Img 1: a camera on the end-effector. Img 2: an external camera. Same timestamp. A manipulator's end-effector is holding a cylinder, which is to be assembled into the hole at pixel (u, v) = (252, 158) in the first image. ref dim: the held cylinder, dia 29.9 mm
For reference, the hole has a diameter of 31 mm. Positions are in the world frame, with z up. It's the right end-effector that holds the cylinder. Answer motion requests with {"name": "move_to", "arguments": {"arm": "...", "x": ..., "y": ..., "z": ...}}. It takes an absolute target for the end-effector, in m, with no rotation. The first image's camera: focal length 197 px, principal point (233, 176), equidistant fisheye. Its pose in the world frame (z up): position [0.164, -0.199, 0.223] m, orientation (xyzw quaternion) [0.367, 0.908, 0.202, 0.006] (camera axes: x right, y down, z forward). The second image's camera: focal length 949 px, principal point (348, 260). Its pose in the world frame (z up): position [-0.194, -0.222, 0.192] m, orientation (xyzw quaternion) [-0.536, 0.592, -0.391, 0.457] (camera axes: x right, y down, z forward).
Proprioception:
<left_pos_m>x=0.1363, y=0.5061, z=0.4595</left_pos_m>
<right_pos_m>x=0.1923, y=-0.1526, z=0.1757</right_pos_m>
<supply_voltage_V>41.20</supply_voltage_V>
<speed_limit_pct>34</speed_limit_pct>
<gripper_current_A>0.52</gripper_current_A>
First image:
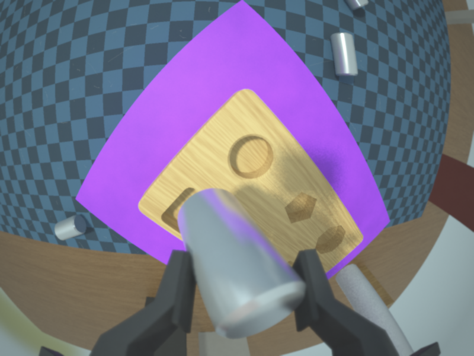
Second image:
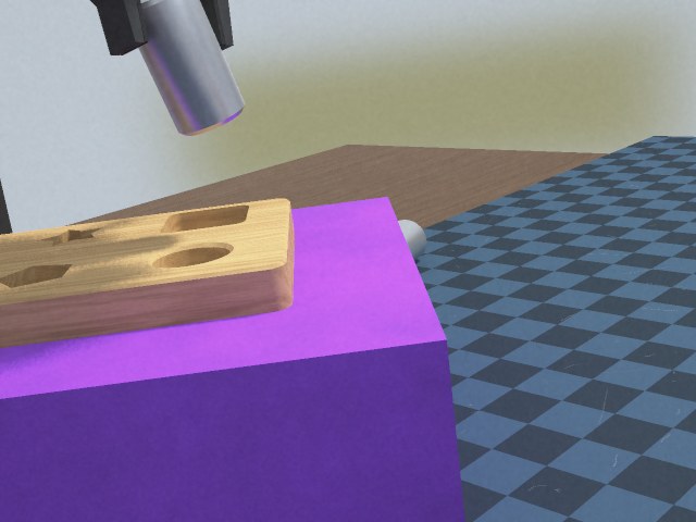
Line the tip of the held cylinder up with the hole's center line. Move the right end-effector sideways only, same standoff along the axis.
{"name": "move_to", "arguments": {"arm": "right", "x": 0.1613, "y": -0.1398, "z": 0.1757}}
